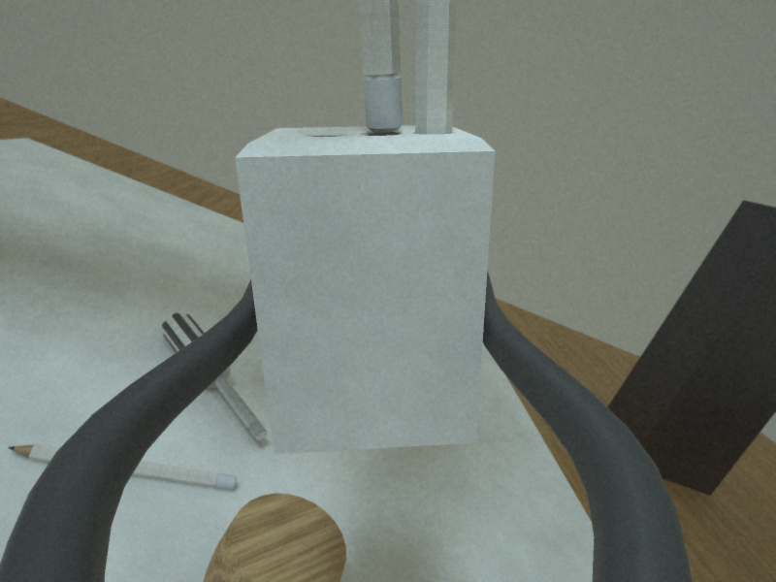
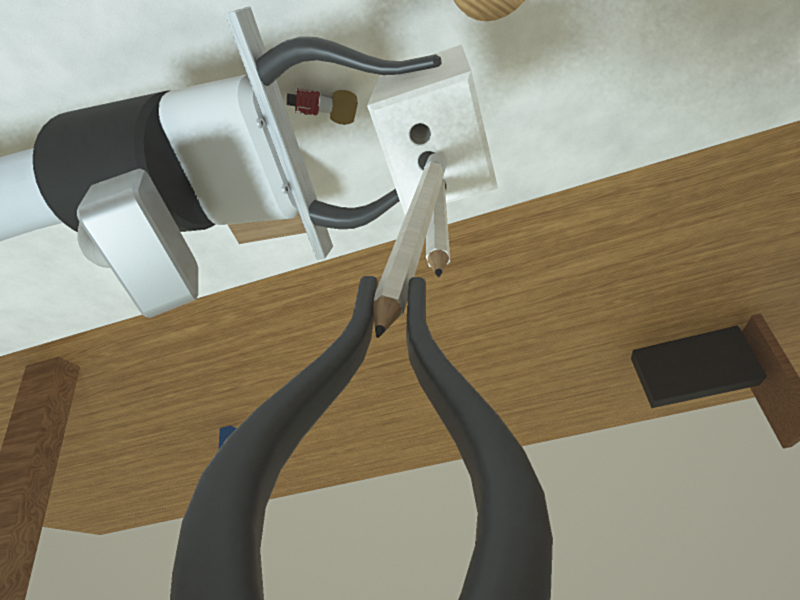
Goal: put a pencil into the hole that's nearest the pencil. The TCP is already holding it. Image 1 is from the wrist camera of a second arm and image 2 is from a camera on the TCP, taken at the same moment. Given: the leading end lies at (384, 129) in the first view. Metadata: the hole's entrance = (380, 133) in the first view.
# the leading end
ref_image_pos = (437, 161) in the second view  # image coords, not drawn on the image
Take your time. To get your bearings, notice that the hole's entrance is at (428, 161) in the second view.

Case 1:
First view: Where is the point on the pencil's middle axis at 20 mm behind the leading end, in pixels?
(379, 26)
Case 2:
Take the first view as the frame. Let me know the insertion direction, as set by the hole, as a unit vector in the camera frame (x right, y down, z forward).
[0.02, 0.92, 0.38]
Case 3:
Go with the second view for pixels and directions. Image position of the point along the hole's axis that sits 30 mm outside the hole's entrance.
(428, 189)
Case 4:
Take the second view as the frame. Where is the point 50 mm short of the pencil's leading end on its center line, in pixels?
(420, 212)
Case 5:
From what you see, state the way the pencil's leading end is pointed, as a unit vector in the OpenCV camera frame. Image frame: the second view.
[0.17, -0.55, 0.82]
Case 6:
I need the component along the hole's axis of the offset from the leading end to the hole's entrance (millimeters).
0.5 mm
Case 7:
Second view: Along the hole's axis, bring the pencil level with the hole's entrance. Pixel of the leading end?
(437, 161)
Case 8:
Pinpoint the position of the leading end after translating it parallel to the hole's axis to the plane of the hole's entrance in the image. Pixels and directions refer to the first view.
(384, 132)
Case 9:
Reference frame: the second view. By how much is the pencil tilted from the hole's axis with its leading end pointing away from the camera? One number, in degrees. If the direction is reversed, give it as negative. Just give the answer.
+1
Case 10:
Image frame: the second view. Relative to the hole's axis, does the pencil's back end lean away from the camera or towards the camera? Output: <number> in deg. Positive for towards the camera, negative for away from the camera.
+1
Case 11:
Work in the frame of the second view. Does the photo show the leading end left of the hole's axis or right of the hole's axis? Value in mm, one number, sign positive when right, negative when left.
+3.6
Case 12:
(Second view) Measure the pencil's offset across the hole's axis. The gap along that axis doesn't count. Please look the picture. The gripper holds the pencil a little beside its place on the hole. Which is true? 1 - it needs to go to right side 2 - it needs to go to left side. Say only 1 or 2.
2
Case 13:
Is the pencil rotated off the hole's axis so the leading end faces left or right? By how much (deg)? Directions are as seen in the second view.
right, 7°
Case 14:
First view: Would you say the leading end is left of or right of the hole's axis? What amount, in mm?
right, 0.8 mm
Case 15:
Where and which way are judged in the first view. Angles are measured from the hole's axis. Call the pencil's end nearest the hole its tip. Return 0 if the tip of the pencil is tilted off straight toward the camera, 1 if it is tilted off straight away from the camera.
1
